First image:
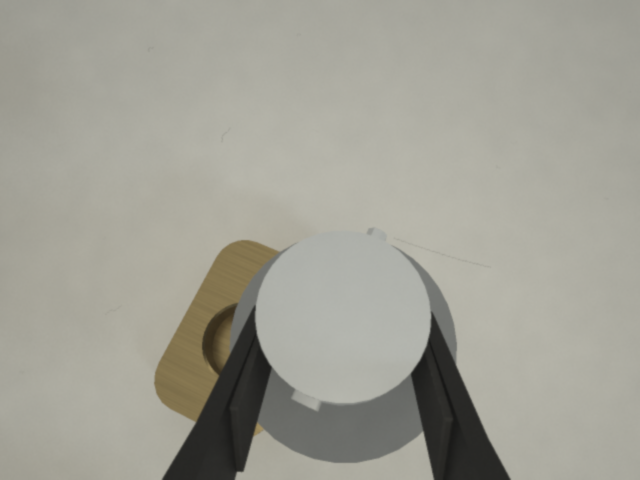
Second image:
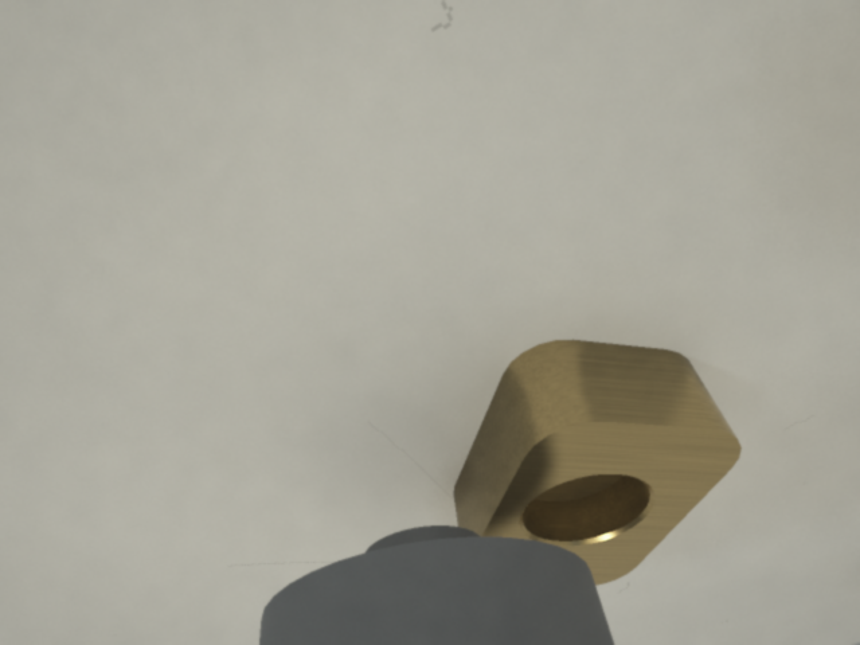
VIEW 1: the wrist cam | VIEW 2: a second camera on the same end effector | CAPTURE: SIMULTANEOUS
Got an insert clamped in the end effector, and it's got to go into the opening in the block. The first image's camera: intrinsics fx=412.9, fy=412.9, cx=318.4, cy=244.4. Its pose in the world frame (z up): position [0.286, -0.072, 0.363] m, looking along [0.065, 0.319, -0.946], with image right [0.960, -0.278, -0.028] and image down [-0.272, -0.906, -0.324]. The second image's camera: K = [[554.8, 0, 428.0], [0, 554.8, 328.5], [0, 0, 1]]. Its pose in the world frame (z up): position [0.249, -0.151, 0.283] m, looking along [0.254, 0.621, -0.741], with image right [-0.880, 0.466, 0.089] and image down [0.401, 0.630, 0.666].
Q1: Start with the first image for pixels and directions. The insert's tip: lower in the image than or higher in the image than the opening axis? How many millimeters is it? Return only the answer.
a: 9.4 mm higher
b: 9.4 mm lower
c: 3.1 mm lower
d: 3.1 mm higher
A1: c
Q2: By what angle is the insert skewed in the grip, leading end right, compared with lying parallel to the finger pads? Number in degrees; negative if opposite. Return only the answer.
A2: 0.1
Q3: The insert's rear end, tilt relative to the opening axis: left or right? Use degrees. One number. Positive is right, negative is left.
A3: -1.1
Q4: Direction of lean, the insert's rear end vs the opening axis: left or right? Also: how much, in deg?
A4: 1.1° left
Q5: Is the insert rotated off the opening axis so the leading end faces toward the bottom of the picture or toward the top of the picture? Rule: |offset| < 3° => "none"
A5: down
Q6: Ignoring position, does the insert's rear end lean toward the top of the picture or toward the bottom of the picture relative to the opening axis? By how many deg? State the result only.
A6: 4.0° up
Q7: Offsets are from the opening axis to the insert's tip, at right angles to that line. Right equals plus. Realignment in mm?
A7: -30.6 mm
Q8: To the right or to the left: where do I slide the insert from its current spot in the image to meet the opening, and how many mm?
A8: To the left, 30.6 mm
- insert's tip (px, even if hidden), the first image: (341, 351)
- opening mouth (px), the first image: (242, 342)
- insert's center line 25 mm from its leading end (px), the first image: (341, 335)
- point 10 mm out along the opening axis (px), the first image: (235, 338)
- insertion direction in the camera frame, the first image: [0.03, 0.32, 0.95]
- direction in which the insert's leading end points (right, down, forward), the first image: [0.05, 0.39, 0.92]
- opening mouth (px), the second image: (586, 513)
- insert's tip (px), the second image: (423, 553)
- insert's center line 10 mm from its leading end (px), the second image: (430, 612)
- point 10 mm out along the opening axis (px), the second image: (604, 566)
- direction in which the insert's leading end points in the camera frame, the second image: [-0.12, -0.71, 0.69]
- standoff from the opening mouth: 3.4 mm
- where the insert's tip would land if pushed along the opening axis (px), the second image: (422, 535)
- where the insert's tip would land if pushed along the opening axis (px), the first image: (341, 352)
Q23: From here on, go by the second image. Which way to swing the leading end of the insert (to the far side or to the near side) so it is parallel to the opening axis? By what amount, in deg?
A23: 4.0° to the far side
